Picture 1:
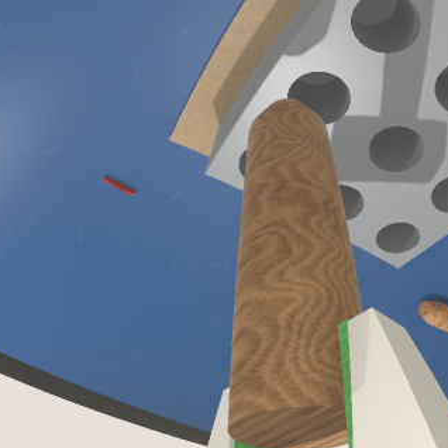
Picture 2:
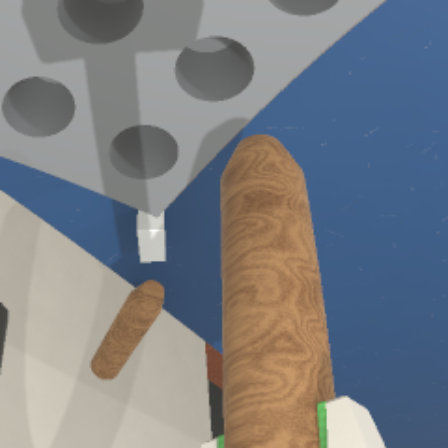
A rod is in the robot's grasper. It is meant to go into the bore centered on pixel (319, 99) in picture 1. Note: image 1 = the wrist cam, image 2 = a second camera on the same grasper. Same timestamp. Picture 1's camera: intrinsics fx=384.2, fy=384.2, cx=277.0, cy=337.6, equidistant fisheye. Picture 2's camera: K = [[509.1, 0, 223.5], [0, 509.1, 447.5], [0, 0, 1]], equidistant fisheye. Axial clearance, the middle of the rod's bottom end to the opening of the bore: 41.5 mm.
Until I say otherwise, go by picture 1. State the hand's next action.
Swing the rod's back end 3° left and 3° to the far side, pivoting on its tip. Move the rod 13 mm right and 12 mm to the far side. Then guide it straight in.
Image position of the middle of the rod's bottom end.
(286, 118)
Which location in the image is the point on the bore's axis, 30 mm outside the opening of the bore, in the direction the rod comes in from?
(321, 129)
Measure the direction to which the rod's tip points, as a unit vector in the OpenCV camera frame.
[-0.01, -0.86, 0.51]
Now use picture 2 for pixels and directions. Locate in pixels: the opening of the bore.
(214, 69)
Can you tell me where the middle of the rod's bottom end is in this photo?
(259, 153)
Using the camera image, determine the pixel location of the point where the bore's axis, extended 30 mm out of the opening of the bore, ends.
(220, 106)
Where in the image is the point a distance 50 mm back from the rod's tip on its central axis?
(269, 260)
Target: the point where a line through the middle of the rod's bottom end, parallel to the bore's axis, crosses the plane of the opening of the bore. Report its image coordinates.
(246, 96)
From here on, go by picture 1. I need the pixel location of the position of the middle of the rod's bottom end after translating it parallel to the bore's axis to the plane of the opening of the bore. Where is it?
(289, 76)
